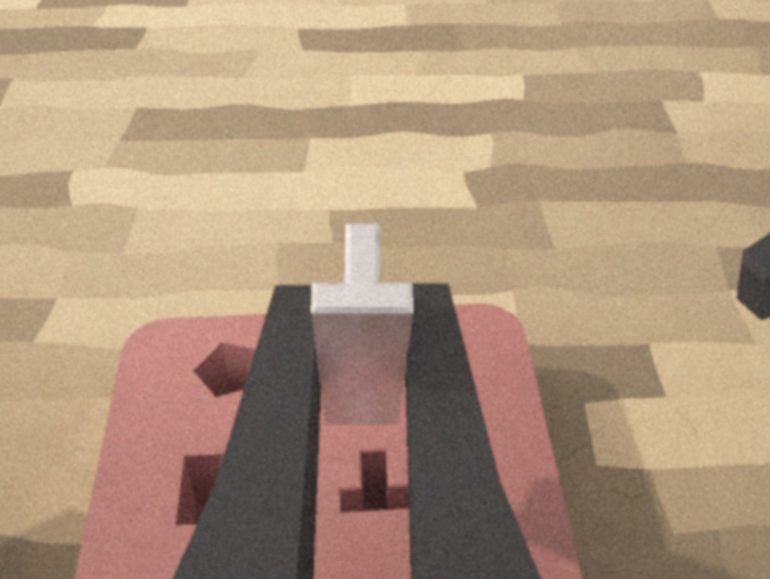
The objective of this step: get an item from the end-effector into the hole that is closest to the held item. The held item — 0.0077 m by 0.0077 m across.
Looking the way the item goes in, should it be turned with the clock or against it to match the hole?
Against it
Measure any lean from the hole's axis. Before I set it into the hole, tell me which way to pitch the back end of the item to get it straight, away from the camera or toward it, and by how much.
Away from the camera by 21°
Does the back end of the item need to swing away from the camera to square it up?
Yes
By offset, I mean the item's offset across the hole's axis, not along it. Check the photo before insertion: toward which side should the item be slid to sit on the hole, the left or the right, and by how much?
The right, 1.1 mm
